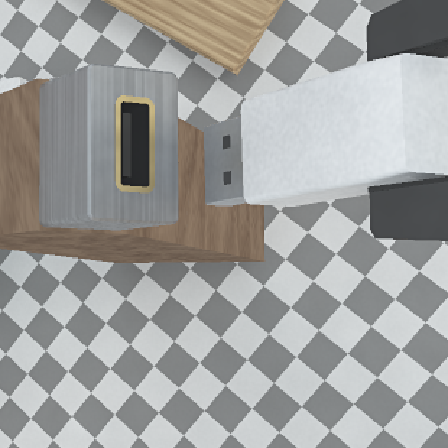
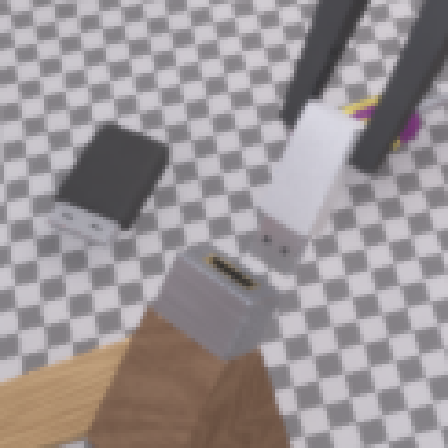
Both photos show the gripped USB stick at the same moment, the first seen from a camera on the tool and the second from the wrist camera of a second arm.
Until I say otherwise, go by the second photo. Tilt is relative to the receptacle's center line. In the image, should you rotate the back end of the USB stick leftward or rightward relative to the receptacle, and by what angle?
Rightward, 2°

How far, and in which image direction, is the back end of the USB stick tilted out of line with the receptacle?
2° to the left

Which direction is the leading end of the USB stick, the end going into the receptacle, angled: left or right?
right

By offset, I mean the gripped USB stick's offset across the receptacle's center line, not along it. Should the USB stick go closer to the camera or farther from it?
Closer

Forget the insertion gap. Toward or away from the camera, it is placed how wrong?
Too far away from the camera

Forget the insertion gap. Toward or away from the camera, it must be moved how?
Toward the camera

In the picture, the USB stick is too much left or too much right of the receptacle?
Too much right
